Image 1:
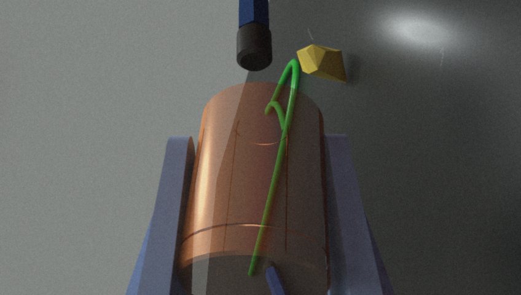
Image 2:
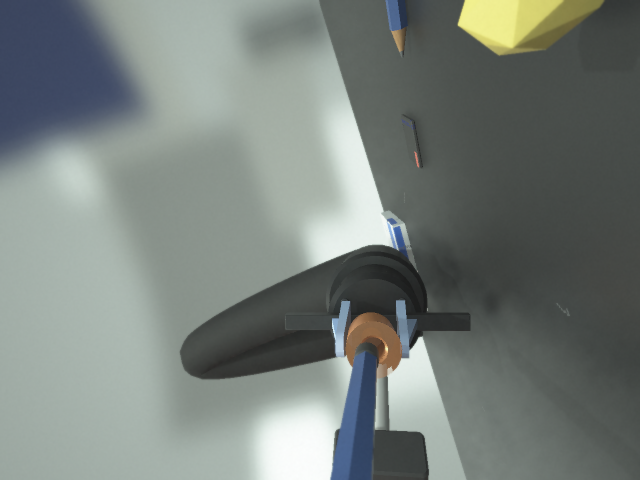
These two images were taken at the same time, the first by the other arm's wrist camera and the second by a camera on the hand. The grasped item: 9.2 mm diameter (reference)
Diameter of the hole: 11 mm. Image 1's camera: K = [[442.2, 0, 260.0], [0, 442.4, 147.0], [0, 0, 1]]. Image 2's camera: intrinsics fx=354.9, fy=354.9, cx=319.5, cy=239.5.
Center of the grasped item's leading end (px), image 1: (254, 62)
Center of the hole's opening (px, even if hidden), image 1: (262, 125)
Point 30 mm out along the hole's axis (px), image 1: (268, 35)
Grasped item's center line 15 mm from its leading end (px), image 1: (253, 19)
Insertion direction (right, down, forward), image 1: [-0.05, 0.79, -0.61]
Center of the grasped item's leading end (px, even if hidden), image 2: (367, 352)
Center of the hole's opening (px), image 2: (373, 349)
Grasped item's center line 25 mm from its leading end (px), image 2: (363, 382)
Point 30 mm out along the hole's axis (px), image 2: (376, 368)
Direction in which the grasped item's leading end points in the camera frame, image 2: [0.17, -0.06, 0.98]
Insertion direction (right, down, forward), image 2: [0.11, 0.08, 0.99]
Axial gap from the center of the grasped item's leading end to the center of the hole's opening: 24 mm
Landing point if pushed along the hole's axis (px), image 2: (366, 340)
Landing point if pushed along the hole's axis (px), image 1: (247, 137)
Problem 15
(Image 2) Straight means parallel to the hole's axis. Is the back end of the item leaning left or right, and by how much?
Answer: Left, 4°
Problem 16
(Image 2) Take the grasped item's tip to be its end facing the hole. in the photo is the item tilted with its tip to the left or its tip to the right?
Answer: right
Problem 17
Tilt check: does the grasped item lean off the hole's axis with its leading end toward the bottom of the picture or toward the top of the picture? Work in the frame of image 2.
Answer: Up
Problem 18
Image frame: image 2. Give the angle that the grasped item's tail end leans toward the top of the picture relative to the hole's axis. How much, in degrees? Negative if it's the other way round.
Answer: -8
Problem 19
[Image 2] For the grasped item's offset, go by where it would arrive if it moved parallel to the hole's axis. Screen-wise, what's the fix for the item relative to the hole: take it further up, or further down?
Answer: Take it further down on the screen.
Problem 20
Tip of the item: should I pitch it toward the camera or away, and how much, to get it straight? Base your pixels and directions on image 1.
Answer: Toward, 8°
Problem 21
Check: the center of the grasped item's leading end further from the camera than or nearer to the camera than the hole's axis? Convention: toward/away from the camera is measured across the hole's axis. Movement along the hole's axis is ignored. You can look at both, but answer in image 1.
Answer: Further
